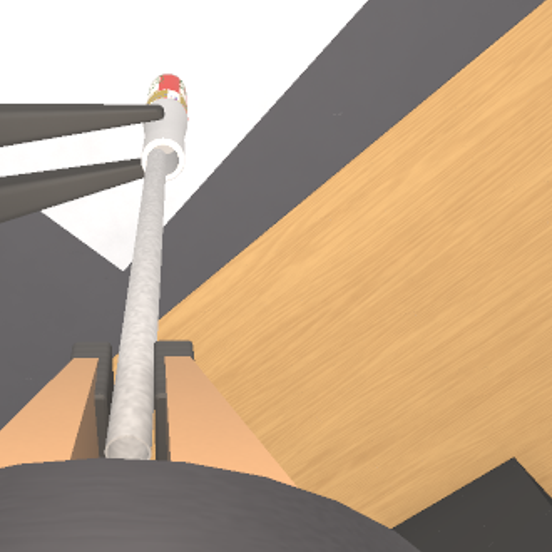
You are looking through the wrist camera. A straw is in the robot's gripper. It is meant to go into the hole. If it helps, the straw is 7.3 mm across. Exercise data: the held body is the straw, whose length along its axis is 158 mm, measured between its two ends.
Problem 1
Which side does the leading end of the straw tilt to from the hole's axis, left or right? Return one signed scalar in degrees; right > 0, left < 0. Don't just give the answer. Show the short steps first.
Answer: Leading end at (156, 157)
50 mm back along its center line: (152, 205)
If it were straight, that would be at (152, 205)
The difference has a component of 0.0 px left
At about 3.24 px/mm, that's 0.0 / 3.24 = 0.0 mm
Its back end leans asin(0.0 / 50) = 0° that way
Answer: 0

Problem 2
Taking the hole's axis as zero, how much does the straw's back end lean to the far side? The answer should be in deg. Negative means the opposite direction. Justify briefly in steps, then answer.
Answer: Leading end at (156, 157)
50 mm back along its center line: (152, 205)
If it were straight, that would be at (152, 205)
The difference has a component of 0.0 px to the far side
At about 3.05 px/mm, that's 0.0 / 3.05 = 0.0 mm
Its back end leans asin(0.0 / 50) = 0° that way
Answer: 0

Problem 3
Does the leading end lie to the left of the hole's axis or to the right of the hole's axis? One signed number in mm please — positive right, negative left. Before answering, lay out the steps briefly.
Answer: Leading end at (156, 157), hole at (162, 160)
Gap along the axis ≈ 8.6 mm
Pushed straight in, it lands at (157, 151)
Its miss has a component of 6.2 px left
Scale that way ≈ 2.54 px/mm
Offset = 6.2 / 2.54 = 2.4 mm
Answer: -2.4

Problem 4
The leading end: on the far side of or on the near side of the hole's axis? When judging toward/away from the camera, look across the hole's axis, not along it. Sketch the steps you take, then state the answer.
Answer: Leading end at (156, 157), hole at (162, 160)
Gap along the axis ≈ 8.6 mm
Pushed straight in, it lands at (157, 151)
Its miss has a component of 8.6 px to the near side
Scale that way ≈ 2.49 px/mm
Offset = 8.6 / 2.49 = 3.5 mm
Answer: Near side
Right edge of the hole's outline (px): (178, 161)
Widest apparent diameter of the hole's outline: 32 px
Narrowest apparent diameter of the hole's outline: 31 px
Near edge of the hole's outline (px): (164, 144)
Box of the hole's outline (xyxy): [147, 144, 178, 175]
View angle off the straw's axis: 17°
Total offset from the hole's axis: 4.2 mm
